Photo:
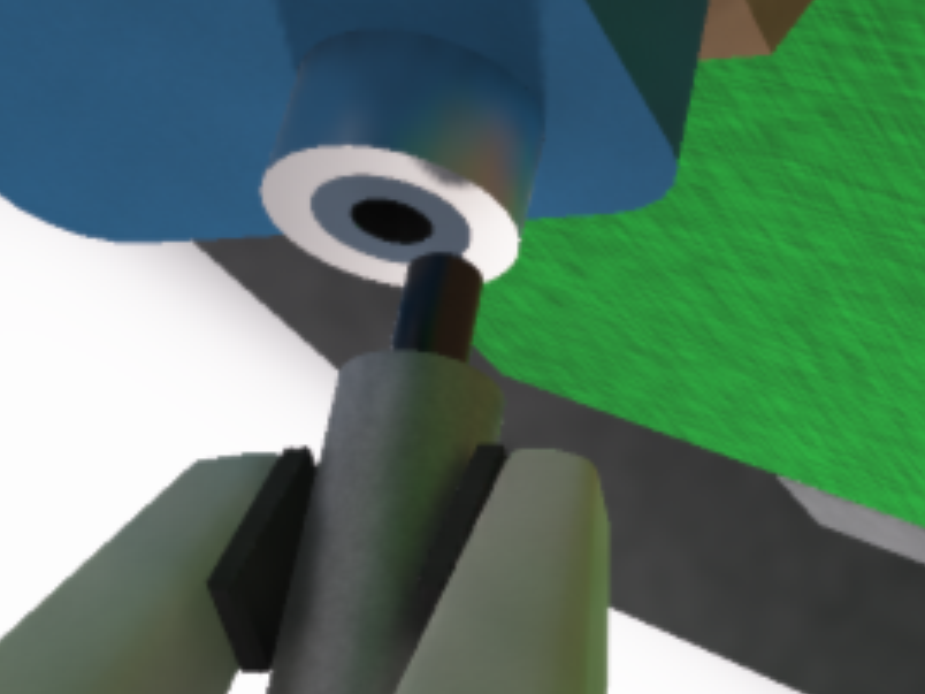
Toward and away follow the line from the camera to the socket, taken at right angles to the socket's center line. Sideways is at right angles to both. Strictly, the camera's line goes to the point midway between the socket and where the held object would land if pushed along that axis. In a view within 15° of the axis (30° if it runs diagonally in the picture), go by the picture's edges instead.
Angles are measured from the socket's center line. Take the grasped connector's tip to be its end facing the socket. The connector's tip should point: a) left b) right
b
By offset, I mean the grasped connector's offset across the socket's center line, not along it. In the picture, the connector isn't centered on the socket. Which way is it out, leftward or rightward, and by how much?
Rightward, 4.6 mm
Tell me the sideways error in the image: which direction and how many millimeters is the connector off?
Right, 4.6 mm
